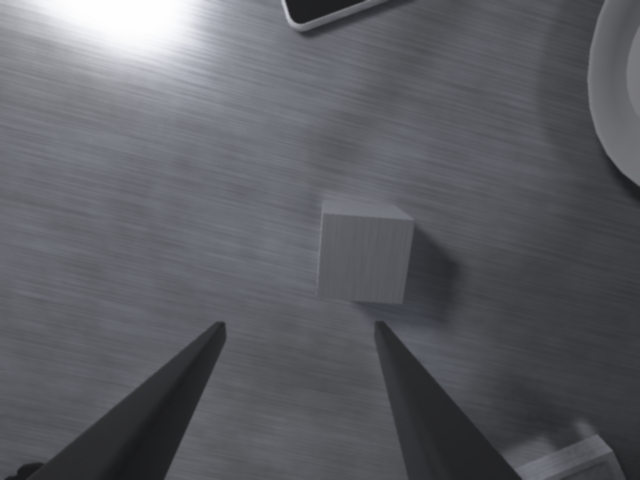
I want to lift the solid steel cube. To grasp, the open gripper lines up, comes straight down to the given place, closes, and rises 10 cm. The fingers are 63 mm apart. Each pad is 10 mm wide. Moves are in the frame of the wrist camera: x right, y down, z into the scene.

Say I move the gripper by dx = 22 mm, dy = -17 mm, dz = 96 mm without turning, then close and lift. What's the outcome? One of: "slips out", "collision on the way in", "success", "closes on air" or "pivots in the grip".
collision on the way in

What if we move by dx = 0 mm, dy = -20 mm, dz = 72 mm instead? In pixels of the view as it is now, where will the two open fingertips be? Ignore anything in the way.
(258, 267) and (355, 267)

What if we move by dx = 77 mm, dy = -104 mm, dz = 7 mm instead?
(403, 93) and (544, 92)

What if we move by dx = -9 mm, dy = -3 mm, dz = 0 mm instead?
(205, 323) and (353, 322)

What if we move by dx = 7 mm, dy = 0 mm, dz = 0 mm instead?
(241, 329) and (390, 329)
